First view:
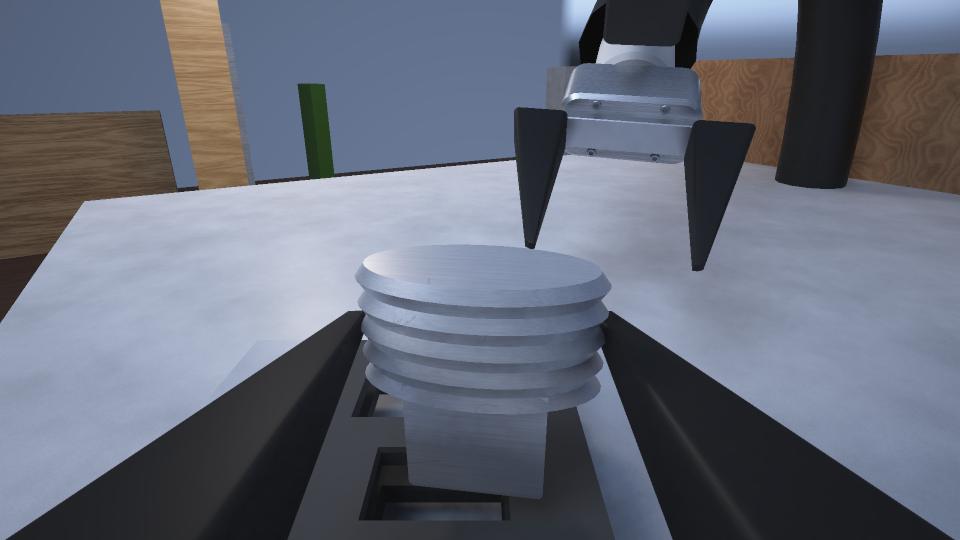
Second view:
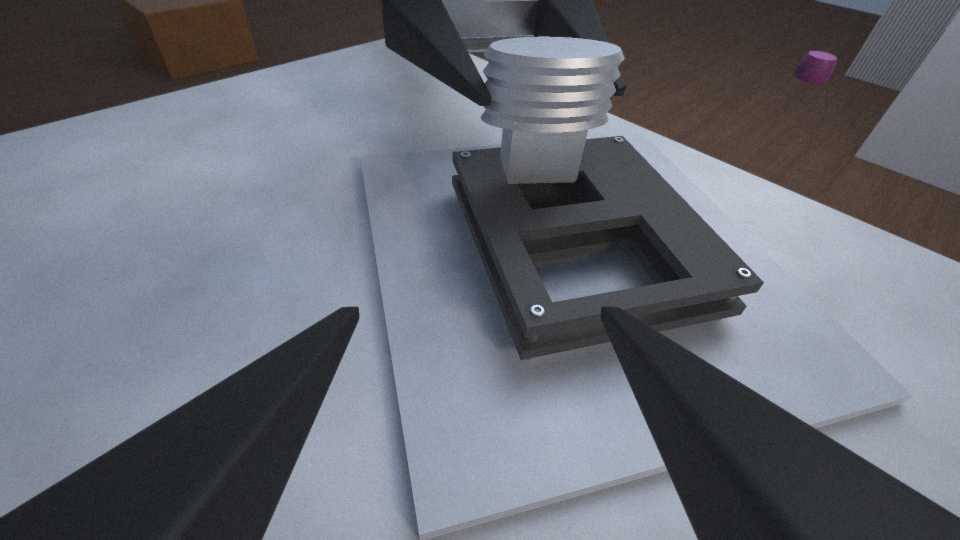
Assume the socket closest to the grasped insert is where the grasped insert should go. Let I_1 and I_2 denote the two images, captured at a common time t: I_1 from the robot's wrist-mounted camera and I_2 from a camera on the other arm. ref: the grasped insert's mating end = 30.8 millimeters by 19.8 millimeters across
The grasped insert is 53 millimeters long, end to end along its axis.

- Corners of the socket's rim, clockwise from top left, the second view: (516, 178), (581, 171), (602, 199), (532, 207)
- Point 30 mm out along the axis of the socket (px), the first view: (434, 382)
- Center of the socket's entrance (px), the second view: (558, 188)

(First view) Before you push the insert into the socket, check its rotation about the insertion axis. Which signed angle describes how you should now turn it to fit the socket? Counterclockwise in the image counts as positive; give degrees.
+8.2°

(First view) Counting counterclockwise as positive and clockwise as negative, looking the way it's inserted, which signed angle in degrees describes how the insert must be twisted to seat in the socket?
8.2°
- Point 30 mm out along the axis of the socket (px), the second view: (571, 129)
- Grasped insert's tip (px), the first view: (480, 462)
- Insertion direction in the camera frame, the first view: [0.00, 0.93, 0.36]
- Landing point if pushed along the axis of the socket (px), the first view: (480, 489)

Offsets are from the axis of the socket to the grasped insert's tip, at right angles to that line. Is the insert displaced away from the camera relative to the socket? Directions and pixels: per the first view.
No

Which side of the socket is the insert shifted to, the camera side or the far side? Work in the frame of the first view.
The camera side, 3.5 mm.
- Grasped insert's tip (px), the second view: (537, 171)
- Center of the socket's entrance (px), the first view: (438, 480)

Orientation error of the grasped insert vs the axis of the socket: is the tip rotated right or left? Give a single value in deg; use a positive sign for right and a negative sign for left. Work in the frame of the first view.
0.3
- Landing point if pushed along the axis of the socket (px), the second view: (534, 187)
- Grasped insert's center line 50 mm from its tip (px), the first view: (479, 276)

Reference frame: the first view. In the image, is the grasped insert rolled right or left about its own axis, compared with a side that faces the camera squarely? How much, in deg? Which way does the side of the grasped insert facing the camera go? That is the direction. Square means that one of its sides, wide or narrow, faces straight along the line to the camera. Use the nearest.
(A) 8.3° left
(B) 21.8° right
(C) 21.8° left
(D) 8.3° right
A

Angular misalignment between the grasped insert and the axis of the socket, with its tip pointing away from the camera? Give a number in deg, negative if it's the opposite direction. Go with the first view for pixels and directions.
1.4

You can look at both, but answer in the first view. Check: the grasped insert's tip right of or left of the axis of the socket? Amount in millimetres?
Right, 10.8 mm

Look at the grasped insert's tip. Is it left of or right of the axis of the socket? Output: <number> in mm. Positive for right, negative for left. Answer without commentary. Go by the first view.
10.8

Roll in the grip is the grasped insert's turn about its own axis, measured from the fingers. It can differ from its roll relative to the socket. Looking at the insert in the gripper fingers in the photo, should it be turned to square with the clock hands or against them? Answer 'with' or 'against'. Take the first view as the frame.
against

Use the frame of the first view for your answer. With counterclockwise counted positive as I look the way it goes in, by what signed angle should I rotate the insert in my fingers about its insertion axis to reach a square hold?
8.2°
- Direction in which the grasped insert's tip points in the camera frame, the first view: [0.00, 0.92, 0.39]
